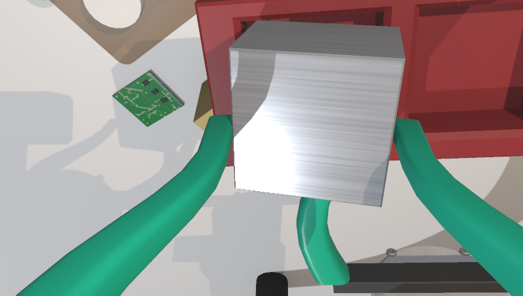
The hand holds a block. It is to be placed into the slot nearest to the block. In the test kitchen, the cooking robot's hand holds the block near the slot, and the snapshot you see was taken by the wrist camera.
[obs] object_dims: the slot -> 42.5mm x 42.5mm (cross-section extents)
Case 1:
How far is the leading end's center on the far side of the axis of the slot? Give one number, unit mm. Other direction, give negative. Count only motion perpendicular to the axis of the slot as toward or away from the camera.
0
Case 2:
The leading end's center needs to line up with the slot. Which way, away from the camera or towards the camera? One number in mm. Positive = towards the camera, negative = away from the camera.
0
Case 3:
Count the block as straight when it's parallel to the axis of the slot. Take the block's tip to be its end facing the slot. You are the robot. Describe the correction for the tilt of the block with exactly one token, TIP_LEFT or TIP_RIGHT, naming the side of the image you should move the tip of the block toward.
TIP_LEFT
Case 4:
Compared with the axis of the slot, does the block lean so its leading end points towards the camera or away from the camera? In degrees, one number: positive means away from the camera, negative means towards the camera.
5
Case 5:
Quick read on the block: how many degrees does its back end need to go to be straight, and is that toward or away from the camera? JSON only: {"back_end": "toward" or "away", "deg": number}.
{"back_end": "away", "deg": 5}
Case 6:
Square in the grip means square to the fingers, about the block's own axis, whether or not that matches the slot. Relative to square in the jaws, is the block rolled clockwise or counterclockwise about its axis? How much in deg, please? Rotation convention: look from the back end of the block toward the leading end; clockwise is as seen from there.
0°
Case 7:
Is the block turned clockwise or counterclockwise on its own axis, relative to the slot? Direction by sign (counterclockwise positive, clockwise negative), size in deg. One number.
-4
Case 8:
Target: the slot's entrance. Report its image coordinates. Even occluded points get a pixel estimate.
x=312, y=84
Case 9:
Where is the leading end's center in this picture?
x=321, y=89
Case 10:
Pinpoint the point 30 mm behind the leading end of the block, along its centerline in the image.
x=309, y=132
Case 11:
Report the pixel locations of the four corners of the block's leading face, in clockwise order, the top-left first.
x=259, y=21, x=397, y=28, x=379, y=151, x=259, y=139
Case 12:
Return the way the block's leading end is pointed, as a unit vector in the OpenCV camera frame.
[0.22, -0.48, 0.85]
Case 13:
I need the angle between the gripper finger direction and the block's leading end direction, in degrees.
10°
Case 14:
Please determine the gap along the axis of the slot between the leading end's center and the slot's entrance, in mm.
5 mm
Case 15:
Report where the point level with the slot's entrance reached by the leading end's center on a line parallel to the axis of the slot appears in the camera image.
x=321, y=82
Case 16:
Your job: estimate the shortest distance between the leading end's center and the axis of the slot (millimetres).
3 mm
